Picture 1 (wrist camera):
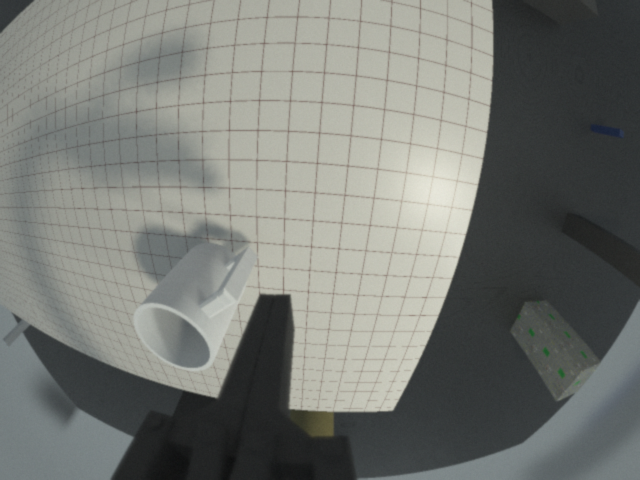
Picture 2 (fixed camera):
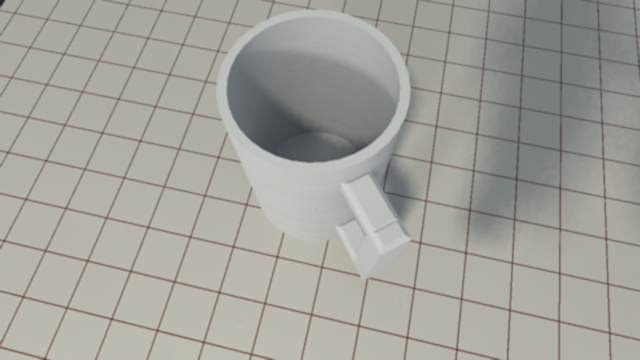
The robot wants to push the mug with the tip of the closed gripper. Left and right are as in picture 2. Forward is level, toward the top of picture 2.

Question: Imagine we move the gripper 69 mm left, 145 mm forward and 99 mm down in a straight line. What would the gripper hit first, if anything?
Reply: The mug
